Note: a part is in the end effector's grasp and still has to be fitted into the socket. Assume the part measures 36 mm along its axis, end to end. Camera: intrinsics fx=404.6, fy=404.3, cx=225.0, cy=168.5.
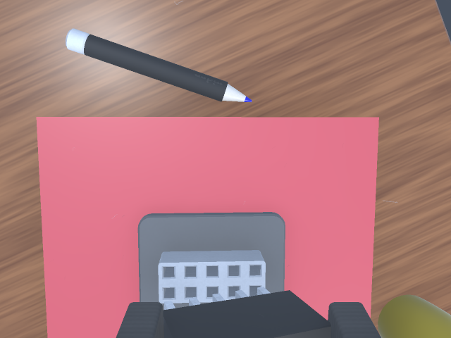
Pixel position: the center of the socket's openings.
[212, 282]
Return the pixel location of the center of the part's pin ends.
[215, 308]
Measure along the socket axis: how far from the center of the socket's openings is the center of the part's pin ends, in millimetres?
16.6 mm
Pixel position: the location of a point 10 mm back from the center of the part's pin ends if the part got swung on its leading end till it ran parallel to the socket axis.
[217, 323]
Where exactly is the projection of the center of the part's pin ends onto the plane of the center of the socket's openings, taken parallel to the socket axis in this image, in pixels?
[214, 288]
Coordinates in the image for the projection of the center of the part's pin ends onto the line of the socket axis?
[213, 301]
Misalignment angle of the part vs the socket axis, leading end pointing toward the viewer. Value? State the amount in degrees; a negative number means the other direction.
1
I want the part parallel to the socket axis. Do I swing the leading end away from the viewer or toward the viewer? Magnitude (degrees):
away, 1 deg
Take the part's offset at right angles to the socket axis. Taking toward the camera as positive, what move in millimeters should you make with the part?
2.6 mm
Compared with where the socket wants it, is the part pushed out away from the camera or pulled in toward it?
Pushed out
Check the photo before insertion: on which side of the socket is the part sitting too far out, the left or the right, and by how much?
The right, 0.6 mm
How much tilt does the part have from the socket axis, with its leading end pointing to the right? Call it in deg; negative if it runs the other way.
-17
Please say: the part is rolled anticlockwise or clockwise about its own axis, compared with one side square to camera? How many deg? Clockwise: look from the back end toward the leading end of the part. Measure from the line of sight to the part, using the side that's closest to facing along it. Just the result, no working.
clockwise, 33 deg
